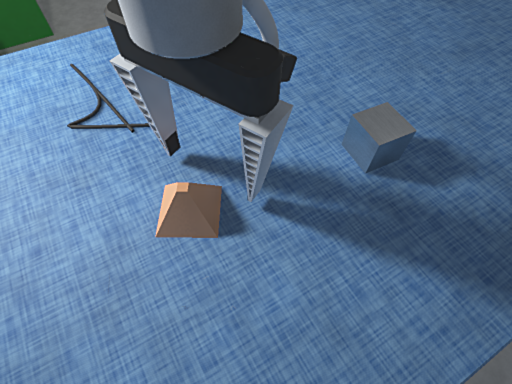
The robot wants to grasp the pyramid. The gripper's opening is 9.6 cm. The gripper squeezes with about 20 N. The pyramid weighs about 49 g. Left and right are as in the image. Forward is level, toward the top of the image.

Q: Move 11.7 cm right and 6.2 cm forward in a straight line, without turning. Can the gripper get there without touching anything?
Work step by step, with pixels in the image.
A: Path of the gripper's tip: (212, 172) to (321, 128)
Height above the table: 1.0 cm to 1.0 cm
After 10.7 cm, a finger hits the steel cube at (364, 128).
Answer: No.
